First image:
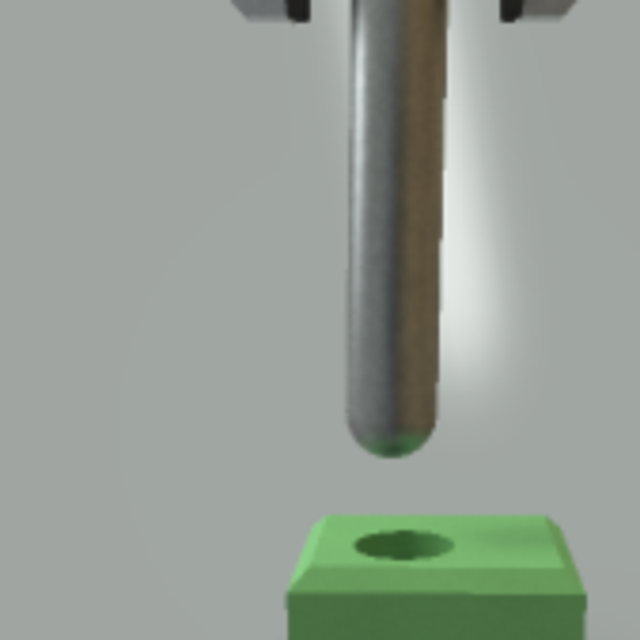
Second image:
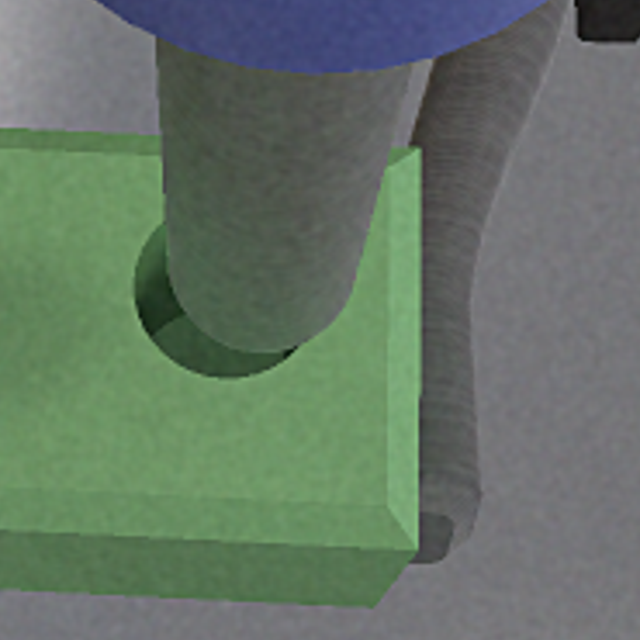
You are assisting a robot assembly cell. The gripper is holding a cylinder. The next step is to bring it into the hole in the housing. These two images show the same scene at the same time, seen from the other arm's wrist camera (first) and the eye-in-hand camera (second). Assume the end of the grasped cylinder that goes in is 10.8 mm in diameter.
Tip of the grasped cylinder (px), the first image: x=390, y=457
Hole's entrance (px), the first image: x=404, y=544
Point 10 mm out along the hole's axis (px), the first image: x=403, y=461
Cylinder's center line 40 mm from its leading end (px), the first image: x=397, y=108
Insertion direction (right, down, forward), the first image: [0.00, 0.98, 0.19]
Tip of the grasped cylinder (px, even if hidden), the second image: x=259, y=281
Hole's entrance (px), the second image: x=227, y=286
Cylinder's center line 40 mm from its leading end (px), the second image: x=285, y=35
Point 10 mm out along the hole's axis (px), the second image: x=233, y=240
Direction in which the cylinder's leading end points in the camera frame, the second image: [0.02, 0.33, 0.94]
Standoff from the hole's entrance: 10 mm
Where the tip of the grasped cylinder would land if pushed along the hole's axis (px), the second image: x=251, y=325
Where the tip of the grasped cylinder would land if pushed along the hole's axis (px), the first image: x=391, y=538

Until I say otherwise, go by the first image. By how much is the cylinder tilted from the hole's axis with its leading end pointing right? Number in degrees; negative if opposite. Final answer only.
-2

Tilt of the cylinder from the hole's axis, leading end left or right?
Left

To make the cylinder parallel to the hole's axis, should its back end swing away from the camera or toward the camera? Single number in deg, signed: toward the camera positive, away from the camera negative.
+1

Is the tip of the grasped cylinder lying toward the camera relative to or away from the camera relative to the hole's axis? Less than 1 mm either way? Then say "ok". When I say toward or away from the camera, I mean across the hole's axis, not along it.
Away

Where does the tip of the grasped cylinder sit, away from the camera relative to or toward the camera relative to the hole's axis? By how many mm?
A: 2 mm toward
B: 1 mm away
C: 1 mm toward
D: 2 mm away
D
